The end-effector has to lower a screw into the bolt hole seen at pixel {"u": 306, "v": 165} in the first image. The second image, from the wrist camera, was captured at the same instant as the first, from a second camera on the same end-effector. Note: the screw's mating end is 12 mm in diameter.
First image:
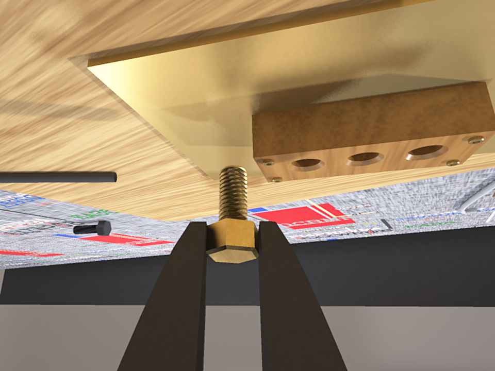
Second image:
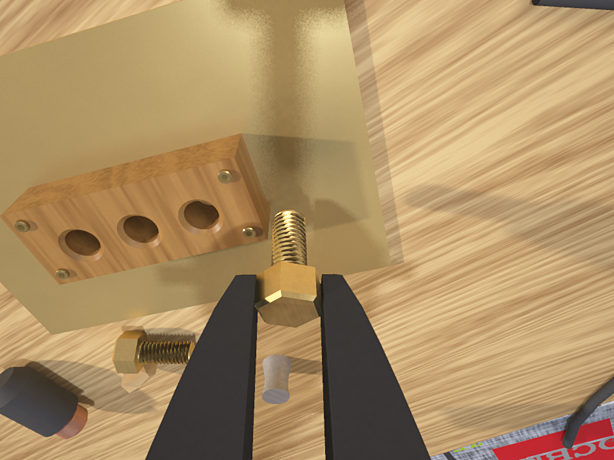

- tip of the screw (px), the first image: (233, 171)
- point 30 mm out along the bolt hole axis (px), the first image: (311, 233)
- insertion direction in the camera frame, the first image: [-0.02, -0.95, 0.30]
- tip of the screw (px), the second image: (289, 220)
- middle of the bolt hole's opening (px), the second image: (200, 218)
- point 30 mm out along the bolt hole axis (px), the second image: (182, 275)
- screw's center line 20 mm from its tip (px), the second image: (289, 265)
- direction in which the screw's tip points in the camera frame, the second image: [-0.03, -0.74, 0.67]
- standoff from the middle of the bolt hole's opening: 2.2 mm
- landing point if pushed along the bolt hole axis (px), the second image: (289, 216)
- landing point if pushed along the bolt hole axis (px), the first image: (233, 166)
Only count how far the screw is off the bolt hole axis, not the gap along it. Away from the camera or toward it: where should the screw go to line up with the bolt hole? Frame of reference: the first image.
Away from it
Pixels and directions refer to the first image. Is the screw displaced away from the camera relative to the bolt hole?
No
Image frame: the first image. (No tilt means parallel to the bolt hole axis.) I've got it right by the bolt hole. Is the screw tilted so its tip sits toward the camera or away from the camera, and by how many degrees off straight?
Tip away from the camera, 12°
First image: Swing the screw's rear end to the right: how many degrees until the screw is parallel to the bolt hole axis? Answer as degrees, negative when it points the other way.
-1
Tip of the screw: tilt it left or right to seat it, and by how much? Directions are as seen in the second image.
Right by 3°
